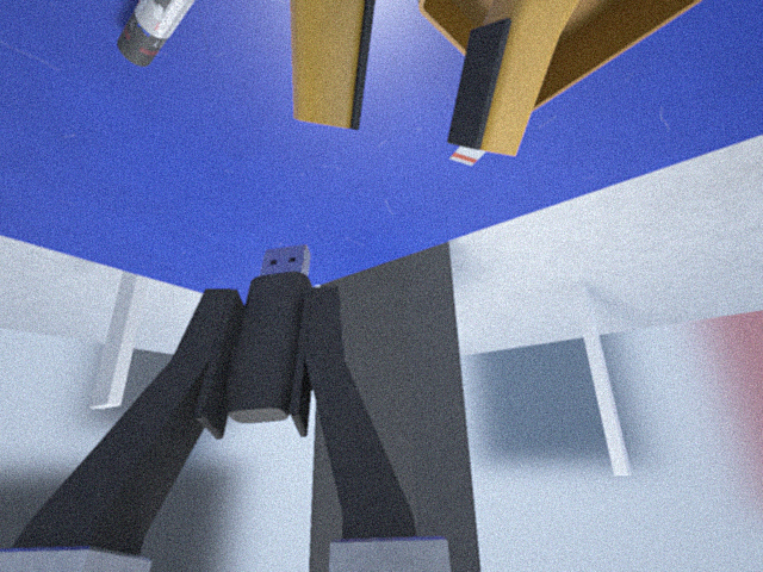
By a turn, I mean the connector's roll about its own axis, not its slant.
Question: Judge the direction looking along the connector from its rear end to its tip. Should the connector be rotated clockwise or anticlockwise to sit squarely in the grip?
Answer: clockwise

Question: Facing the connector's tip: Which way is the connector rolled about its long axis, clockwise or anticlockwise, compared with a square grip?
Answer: clockwise

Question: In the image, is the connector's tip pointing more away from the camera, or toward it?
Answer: away

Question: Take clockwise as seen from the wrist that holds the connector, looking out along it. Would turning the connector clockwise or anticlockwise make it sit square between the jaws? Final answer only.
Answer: clockwise
